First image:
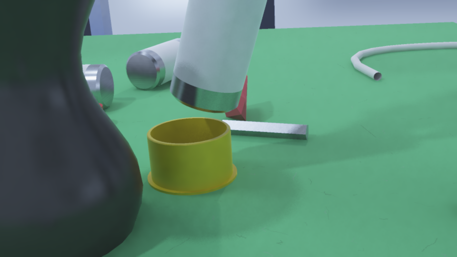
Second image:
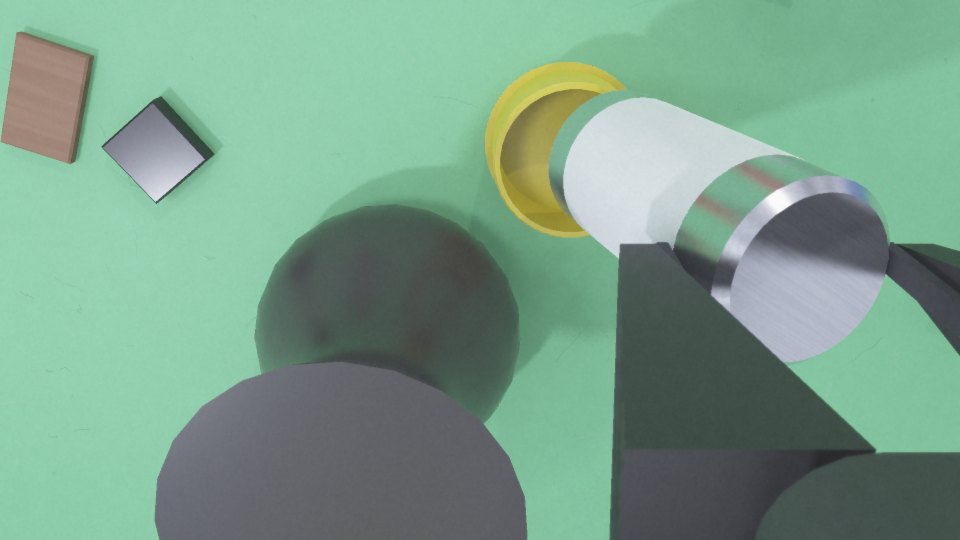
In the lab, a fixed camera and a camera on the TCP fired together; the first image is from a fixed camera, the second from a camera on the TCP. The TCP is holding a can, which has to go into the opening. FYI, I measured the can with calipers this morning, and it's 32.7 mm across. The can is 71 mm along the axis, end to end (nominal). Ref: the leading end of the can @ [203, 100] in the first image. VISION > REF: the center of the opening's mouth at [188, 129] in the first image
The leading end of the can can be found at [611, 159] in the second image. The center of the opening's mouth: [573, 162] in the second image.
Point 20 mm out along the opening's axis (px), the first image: [185, 88]
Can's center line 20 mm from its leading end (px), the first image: [213, 59]
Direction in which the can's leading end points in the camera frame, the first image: [-0.24, 0.89, 0.38]
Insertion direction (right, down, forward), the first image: [0.05, 0.94, 0.32]
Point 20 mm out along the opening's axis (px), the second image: [582, 183]
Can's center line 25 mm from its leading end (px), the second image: [664, 191]
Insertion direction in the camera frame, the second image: [0.00, -0.34, 0.94]
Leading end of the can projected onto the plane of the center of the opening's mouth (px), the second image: [603, 147]
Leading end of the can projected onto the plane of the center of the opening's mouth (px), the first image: [205, 126]
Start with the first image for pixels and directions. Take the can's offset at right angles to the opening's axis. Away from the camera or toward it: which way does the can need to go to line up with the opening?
toward
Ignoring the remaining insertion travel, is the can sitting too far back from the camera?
Yes.
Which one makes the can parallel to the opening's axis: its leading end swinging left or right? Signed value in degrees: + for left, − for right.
-16.8
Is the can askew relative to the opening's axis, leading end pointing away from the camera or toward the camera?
Away
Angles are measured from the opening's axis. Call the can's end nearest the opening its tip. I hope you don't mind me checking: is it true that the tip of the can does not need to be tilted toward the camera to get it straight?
No
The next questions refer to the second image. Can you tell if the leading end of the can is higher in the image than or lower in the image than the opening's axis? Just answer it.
Higher
